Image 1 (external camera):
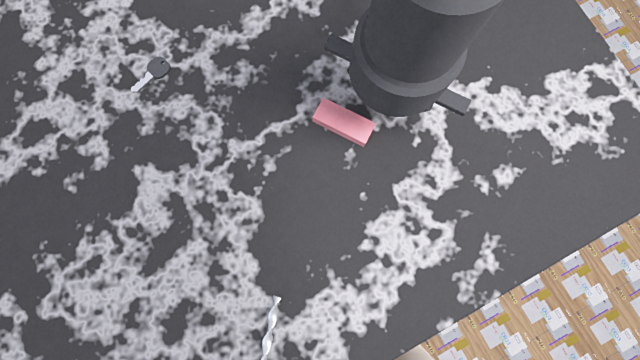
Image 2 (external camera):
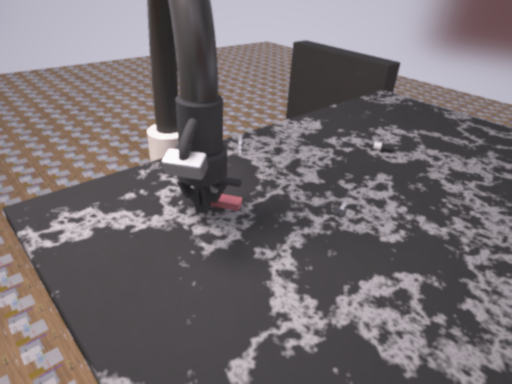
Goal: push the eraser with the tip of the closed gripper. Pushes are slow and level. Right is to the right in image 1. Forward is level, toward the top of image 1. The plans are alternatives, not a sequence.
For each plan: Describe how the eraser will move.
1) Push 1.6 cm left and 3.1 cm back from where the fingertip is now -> It slides, and turns clockwise by about 35° (seen from above).
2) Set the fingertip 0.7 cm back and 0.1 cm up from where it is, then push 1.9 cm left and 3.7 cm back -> It slides, and turns clockwise by about 50° (seen from above).
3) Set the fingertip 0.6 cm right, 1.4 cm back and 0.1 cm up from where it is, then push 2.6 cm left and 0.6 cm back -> It slides, and turns clockwise by about 20° (seen from above).
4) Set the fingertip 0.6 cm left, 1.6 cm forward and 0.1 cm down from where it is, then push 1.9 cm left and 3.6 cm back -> It slides, and turns clockwise by about 15° (seen from above).
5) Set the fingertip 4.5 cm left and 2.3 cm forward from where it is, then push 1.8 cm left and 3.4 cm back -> It slides, and turns counterclockwise by about 40° (seen from above).
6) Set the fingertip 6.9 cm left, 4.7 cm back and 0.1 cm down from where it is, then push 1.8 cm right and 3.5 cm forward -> It slides, and turns clockwise by about 30° (seen from above).
